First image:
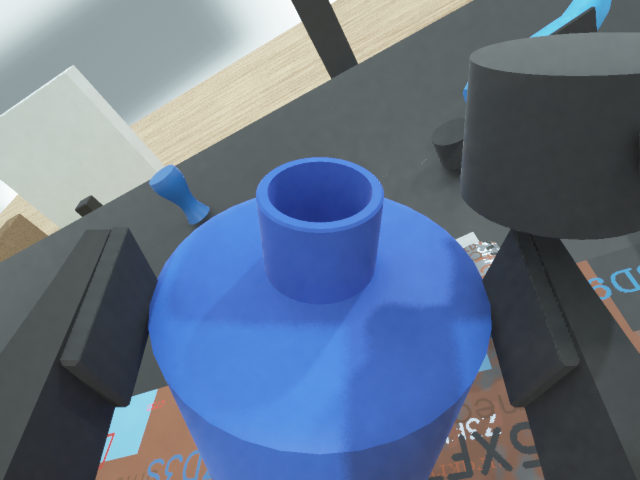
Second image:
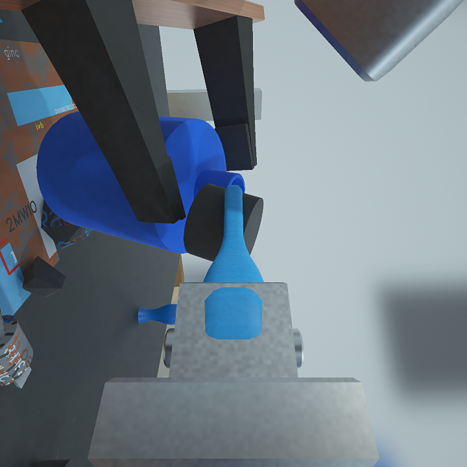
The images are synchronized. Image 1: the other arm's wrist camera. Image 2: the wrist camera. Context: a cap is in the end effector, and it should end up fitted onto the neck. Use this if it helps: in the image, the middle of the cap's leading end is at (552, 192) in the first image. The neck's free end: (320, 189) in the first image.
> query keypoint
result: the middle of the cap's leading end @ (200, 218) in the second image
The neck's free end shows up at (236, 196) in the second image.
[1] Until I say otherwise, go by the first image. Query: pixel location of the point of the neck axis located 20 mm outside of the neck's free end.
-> (320, 39)
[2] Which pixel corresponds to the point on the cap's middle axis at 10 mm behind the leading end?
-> (568, 116)
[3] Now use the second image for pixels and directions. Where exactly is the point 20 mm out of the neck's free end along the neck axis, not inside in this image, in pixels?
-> (283, 204)
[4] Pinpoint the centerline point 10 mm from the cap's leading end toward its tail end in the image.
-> (229, 227)
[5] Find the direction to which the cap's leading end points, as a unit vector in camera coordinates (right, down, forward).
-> [-0.93, -0.29, 0.23]
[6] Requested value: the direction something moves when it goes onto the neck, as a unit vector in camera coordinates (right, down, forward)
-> [-0.90, -0.20, 0.40]
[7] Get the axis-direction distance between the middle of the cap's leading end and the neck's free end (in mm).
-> 2.3
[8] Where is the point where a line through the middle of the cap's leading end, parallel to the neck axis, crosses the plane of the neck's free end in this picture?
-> (194, 217)
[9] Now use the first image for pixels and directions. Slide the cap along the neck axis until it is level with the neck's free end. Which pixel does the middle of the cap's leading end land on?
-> (546, 206)
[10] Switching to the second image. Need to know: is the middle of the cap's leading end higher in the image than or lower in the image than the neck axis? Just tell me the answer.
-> lower
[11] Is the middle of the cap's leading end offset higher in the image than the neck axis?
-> no
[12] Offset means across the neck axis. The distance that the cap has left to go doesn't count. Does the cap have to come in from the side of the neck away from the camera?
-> No
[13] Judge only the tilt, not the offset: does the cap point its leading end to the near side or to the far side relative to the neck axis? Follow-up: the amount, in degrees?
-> 10 deg to the near side
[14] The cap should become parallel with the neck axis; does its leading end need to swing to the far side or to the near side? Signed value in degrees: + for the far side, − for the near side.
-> 10
